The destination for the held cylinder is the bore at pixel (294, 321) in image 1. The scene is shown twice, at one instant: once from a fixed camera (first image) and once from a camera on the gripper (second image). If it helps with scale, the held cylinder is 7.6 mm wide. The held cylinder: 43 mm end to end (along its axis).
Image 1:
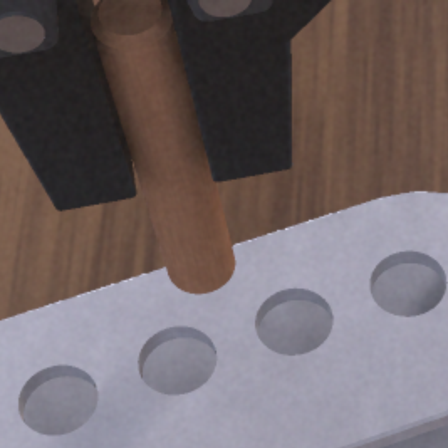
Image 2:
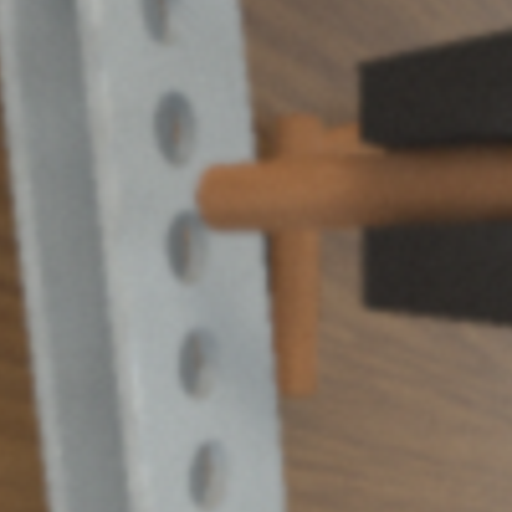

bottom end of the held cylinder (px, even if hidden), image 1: (202, 269)
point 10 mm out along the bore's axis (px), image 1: (284, 275)
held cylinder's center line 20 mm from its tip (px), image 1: (172, 162)
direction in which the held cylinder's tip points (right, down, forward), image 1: [0.01, 0.48, 0.88]
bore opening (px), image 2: (176, 128)
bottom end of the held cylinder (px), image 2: (210, 199)
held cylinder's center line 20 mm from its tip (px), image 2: (373, 190)
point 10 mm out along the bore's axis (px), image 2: (249, 121)
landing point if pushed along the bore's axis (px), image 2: (155, 202)
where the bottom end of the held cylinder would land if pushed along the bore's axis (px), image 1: (212, 303)
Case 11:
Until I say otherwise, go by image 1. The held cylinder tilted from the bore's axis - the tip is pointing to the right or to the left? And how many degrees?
0°
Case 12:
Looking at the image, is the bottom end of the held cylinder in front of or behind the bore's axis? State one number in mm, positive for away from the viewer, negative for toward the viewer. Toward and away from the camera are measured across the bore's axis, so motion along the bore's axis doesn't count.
5
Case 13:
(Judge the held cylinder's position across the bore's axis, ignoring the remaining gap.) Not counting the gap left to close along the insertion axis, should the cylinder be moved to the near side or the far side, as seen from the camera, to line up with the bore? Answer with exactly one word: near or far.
near
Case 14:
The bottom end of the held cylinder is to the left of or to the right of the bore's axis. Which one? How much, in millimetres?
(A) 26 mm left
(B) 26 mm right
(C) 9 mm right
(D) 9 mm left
D
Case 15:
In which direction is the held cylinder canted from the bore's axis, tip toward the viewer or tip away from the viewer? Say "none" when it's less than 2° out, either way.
none
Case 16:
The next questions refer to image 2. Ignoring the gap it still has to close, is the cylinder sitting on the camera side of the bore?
Yes
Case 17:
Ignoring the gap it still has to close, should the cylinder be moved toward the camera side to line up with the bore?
No
